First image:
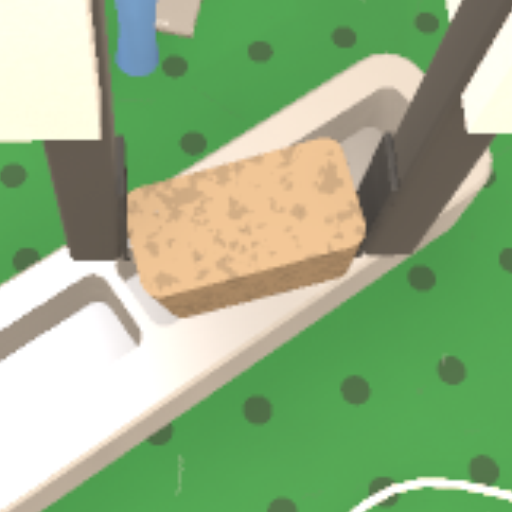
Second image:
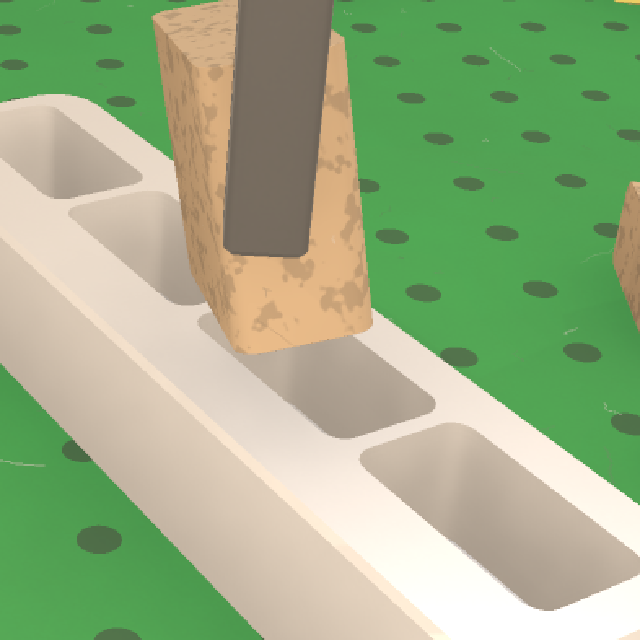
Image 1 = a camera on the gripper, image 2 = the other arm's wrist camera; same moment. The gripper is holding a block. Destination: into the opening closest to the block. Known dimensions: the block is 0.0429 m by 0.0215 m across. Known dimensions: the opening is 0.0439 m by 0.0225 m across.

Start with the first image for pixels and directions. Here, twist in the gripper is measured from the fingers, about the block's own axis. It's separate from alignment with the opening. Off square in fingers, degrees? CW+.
-12.8°

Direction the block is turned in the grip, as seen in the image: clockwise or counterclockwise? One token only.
counterclockwise

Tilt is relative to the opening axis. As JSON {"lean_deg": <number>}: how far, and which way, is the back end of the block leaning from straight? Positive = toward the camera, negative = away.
{"lean_deg": 12.7}

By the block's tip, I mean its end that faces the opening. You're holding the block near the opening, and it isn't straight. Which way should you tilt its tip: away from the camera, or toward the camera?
toward

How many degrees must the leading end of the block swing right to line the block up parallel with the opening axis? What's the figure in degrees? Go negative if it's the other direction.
-5.1

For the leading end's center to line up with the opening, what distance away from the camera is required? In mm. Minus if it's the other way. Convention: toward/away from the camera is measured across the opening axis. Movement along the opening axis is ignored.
5.6

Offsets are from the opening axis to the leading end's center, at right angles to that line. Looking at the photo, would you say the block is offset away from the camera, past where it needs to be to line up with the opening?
No

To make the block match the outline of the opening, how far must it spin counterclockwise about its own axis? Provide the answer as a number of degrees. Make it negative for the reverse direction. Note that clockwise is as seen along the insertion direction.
21.3

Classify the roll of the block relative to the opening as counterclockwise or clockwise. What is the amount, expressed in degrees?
clockwise, 21.3°
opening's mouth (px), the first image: (206, 248)
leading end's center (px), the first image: (250, 253)
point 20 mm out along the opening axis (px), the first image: (211, 218)
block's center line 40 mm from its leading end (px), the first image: (242, 220)
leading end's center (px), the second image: (276, 295)
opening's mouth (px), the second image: (312, 361)
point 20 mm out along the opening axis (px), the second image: (324, 257)
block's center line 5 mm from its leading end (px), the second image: (272, 266)
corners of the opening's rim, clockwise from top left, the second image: (188, 318), (292, 289), (446, 407), (335, 444)
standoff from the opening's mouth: 17.3 mm
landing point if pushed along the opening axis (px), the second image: (267, 386)
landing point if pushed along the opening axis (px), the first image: (243, 277)

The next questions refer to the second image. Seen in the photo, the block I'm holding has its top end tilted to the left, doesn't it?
Yes
